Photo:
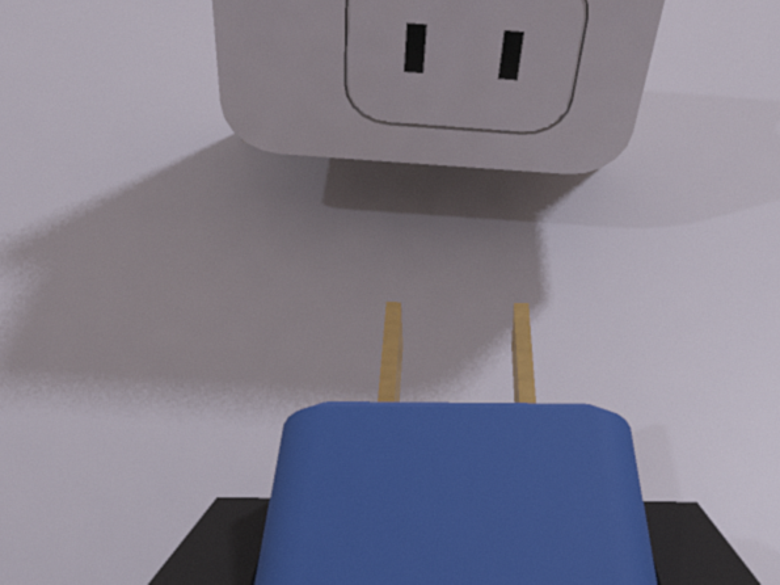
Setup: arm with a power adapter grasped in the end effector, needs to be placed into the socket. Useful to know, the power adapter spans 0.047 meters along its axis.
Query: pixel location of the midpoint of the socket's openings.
(463, 52)
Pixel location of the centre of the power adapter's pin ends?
(457, 321)
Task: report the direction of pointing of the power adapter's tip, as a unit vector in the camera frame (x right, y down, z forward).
[0.01, -0.62, 0.78]
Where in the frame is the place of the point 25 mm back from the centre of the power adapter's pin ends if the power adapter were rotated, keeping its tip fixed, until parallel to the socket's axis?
(456, 543)
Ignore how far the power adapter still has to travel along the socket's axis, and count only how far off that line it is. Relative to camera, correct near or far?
Near
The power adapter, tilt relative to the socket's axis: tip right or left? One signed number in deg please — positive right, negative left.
0
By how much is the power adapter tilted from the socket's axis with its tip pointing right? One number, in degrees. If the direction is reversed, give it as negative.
0
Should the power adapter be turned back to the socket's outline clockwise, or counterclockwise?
clockwise
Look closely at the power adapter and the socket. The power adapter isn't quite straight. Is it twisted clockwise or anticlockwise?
anticlockwise
